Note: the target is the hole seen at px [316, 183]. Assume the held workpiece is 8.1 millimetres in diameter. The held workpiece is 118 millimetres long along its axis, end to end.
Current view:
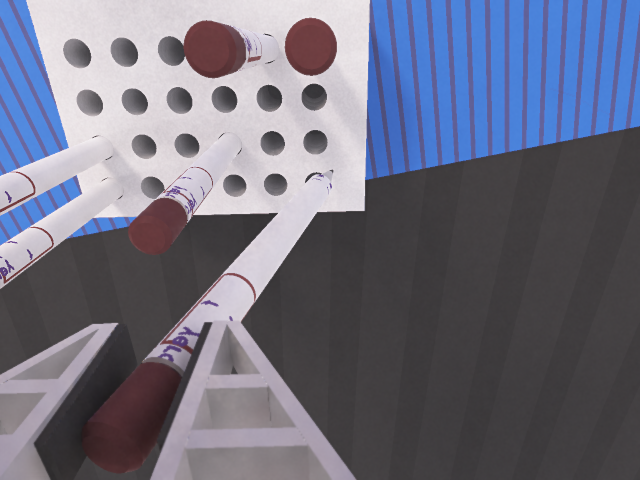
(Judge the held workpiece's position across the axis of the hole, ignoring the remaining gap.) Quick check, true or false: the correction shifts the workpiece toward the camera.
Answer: False

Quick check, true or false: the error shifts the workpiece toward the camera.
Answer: True

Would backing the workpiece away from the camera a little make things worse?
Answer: No

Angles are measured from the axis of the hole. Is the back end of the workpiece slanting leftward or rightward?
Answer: It slants leftward.

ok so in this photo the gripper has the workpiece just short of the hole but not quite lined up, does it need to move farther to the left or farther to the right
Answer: farther to the left

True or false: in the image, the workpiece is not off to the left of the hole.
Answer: True
